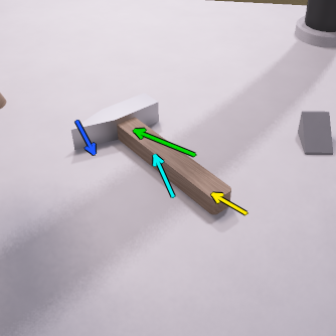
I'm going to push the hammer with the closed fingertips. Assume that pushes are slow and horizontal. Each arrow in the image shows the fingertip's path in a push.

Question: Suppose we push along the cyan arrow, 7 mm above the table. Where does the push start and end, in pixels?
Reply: From [172, 196] to [155, 155]

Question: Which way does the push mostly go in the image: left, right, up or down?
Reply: up

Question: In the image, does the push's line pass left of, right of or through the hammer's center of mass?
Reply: Right of it

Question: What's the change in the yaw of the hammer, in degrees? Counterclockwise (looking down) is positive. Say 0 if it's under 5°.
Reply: 13
